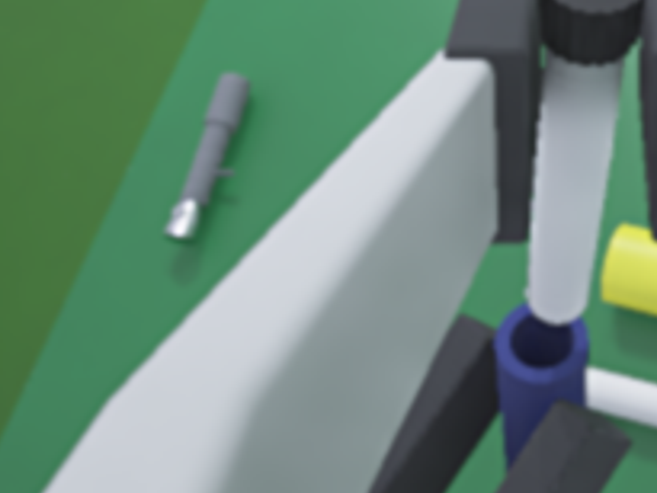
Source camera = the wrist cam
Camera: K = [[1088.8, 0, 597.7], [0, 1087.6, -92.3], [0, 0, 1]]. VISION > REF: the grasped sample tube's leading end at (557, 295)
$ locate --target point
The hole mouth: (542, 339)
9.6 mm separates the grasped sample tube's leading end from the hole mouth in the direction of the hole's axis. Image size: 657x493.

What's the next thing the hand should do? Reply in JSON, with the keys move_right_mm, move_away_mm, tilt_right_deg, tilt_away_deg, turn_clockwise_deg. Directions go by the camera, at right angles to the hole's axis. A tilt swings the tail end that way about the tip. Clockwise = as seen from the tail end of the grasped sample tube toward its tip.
{"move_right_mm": -2.9, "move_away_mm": -1.9, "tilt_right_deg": -3, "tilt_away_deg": 11, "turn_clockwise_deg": 0}
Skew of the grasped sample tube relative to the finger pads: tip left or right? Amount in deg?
4° left
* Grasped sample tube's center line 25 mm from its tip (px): (565, 224)
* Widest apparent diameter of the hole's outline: 66 px
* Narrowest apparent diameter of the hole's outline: 58 px
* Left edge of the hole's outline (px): (509, 341)
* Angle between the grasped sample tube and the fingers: 64°
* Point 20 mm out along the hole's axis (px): (539, 267)
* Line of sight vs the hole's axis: 34°
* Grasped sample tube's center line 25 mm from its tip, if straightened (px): (555, 199)
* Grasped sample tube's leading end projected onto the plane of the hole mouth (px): (558, 329)
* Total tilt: 11°
